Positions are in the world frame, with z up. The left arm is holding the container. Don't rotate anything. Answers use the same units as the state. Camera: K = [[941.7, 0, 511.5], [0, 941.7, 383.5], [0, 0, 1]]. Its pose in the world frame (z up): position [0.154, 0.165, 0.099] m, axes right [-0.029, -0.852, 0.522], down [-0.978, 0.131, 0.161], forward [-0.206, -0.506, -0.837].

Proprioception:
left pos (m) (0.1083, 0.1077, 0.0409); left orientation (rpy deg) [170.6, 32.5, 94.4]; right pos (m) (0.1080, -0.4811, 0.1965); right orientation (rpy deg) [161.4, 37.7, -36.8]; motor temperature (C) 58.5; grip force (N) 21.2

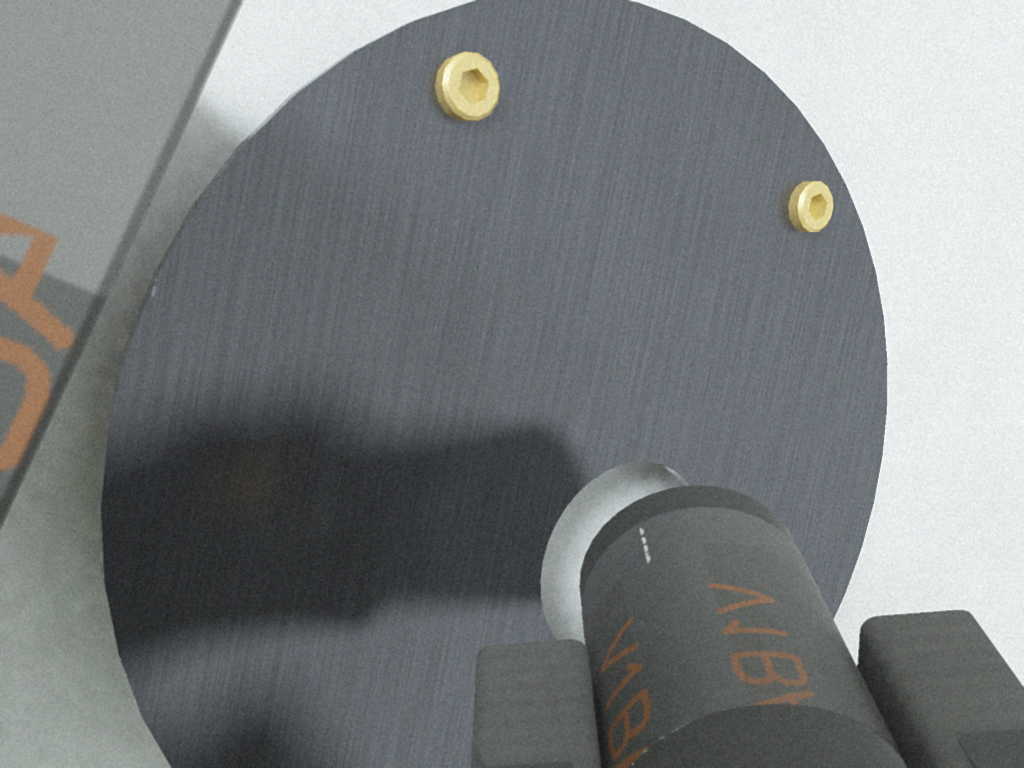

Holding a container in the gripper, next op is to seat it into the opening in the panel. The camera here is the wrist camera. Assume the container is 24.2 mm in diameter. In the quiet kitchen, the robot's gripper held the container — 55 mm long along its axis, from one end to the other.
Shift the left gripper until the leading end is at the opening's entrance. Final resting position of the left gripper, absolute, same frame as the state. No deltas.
(0.1045, 0.1061, 0.0284)
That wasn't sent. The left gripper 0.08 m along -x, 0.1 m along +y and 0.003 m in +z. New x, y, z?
(0.0283, 0.2077, 0.0439)
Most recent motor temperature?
58.5 C
